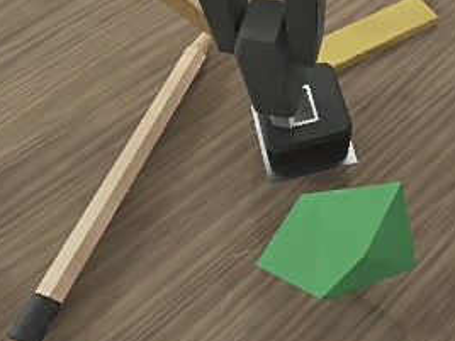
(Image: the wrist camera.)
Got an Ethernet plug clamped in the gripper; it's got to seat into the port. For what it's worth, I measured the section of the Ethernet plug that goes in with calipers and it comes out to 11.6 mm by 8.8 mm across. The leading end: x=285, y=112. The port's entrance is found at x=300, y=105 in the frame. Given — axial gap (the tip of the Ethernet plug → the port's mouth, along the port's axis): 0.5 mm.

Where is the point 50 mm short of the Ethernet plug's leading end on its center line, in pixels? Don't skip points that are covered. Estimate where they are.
x=264, y=26
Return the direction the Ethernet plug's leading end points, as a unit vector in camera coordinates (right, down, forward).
[0.06, 0.48, 0.88]
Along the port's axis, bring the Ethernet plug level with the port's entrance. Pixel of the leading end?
x=285, y=112
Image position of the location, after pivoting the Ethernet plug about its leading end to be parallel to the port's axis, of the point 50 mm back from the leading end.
x=274, y=31
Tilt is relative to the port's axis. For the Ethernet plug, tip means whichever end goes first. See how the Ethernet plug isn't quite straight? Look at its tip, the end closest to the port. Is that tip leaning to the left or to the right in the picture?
Right
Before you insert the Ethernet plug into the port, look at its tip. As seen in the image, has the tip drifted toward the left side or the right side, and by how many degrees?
The right side, 2.8 degrees
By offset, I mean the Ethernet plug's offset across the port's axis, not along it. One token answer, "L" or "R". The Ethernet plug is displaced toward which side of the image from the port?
L
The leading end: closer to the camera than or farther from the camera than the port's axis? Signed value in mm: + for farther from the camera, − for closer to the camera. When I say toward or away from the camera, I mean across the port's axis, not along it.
-2.2
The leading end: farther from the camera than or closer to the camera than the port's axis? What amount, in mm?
closer, 2.2 mm
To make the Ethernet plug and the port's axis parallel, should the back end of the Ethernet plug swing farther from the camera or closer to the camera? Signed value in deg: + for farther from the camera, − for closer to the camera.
-2.2
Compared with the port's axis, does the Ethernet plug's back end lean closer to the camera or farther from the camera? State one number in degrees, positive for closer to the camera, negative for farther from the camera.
-2.2
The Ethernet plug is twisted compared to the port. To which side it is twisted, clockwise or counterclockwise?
Clockwise
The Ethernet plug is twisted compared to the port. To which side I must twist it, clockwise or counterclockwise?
Counterclockwise
